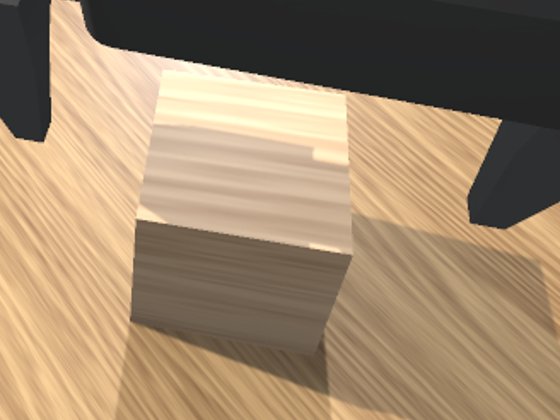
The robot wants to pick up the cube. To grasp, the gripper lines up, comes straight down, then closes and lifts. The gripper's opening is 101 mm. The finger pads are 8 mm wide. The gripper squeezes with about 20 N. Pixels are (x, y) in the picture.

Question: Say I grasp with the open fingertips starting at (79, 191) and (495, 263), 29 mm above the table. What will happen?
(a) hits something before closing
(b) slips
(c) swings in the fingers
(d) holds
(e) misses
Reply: d
